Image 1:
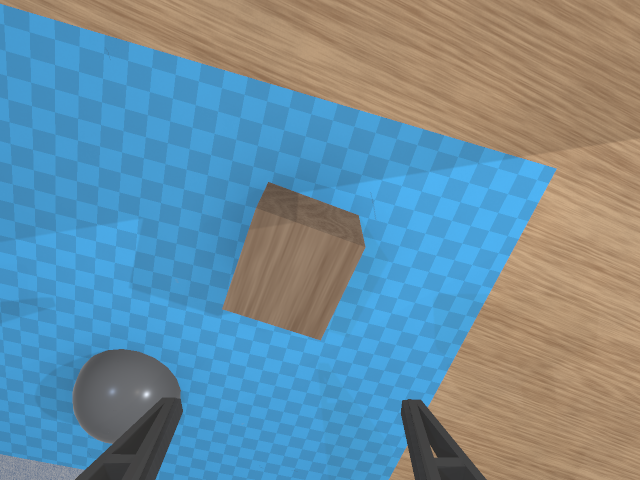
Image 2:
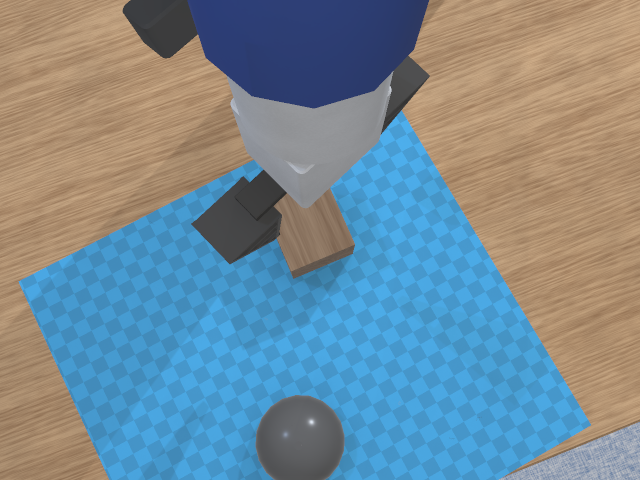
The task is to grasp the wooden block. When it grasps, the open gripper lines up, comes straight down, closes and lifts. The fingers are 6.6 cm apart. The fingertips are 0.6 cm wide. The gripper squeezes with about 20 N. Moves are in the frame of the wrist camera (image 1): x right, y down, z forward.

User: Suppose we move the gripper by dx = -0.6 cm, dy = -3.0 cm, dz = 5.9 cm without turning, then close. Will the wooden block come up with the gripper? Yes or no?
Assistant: No
